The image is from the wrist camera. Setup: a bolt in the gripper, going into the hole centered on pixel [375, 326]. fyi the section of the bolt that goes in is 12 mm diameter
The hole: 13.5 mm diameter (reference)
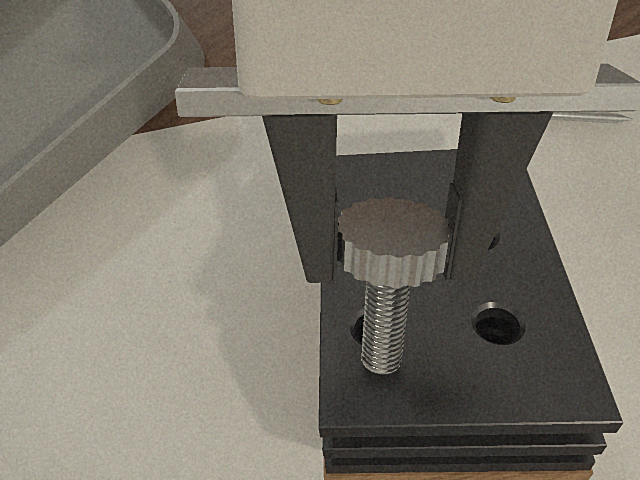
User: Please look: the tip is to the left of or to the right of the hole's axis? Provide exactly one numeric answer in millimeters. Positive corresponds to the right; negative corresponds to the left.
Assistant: +1.7
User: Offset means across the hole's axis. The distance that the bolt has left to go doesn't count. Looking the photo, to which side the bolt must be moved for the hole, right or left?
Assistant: Left
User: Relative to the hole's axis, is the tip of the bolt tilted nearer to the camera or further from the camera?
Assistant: nearer
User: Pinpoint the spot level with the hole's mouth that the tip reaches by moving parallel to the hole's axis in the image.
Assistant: (381, 364)
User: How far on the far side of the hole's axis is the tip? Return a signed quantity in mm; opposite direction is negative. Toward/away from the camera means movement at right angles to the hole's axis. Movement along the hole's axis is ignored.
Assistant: -13.6
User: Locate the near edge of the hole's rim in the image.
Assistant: (375, 344)
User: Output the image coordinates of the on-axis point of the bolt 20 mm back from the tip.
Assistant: (386, 307)
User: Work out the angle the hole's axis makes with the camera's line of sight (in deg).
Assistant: 35
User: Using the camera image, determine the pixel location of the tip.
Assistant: (381, 360)
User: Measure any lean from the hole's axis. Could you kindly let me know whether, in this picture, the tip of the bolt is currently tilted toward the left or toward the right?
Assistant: The tip is tilted toward the left.
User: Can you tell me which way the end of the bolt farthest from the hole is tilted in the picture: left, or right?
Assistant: Right
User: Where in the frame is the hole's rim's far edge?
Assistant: (375, 309)
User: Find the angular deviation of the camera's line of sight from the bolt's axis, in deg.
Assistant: 46
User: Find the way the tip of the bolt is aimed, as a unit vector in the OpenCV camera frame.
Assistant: [0.00, 0.84, 0.54]
